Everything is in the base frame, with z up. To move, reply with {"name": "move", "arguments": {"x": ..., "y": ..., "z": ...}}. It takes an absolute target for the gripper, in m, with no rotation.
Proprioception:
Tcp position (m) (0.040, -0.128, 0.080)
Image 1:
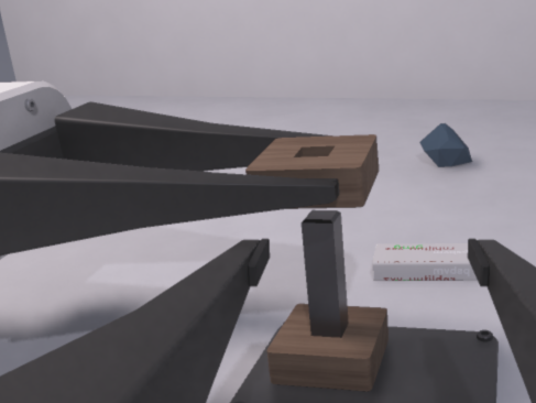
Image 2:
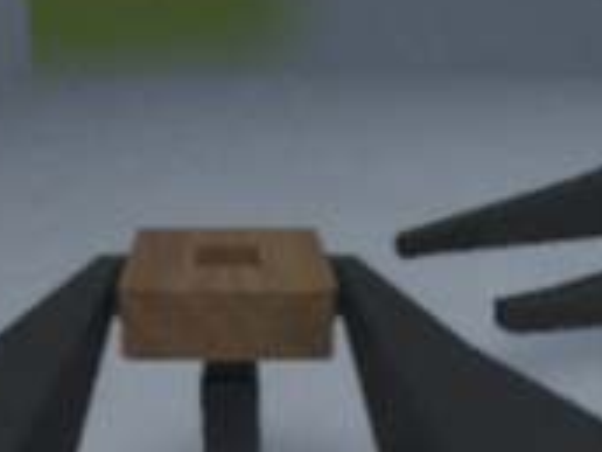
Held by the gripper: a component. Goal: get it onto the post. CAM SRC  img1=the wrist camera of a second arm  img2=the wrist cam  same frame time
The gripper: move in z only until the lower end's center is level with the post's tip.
{"name": "move", "arguments": {"x": 0.040, "y": -0.128, "z": 0.070}}
